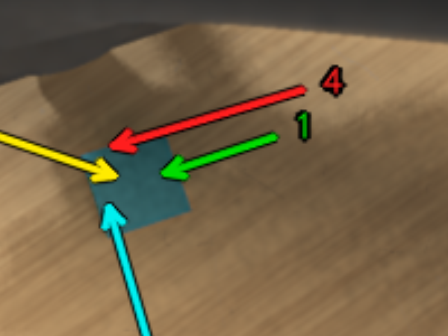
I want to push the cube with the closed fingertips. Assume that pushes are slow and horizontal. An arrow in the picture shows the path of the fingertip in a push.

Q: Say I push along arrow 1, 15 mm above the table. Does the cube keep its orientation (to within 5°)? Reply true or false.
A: true
